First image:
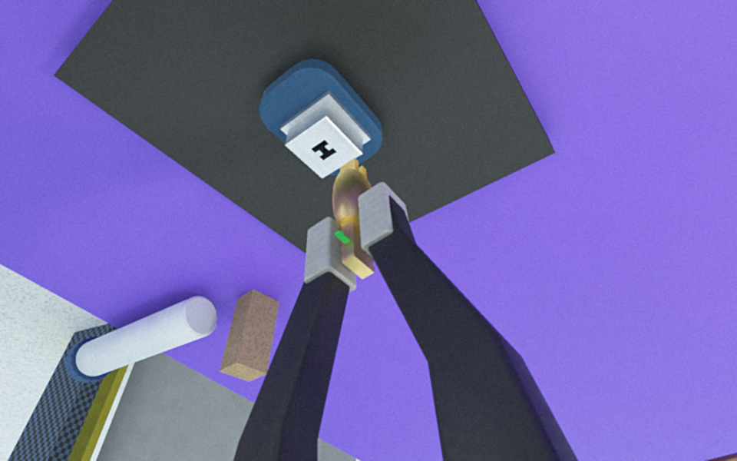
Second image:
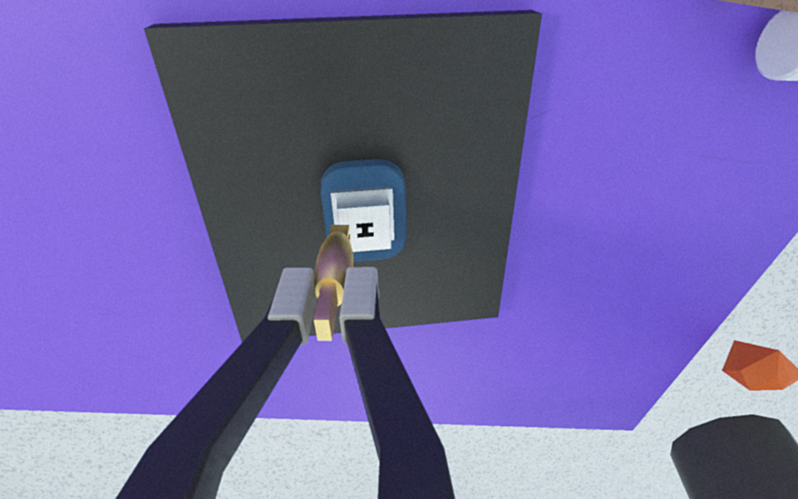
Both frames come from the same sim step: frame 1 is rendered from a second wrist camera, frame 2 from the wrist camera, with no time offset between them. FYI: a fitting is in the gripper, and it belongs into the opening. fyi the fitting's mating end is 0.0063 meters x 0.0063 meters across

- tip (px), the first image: [353, 168]
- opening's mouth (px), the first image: [323, 150]
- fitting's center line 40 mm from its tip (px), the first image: [357, 251]
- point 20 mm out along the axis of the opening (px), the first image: [319, 189]
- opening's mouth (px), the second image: [365, 230]
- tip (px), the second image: [341, 231]
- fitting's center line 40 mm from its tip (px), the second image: [325, 314]
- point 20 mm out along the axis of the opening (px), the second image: [368, 261]
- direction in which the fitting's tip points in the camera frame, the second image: [0.00, -0.61, 0.79]
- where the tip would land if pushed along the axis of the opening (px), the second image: [341, 217]
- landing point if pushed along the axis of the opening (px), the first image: [354, 150]
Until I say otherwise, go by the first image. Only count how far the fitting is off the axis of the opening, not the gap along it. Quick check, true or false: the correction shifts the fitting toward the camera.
False
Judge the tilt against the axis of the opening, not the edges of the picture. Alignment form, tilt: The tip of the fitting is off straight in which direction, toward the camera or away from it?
The tip is off straight by 7° away from the camera.
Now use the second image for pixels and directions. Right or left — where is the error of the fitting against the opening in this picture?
Left
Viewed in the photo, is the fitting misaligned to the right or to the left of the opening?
Left
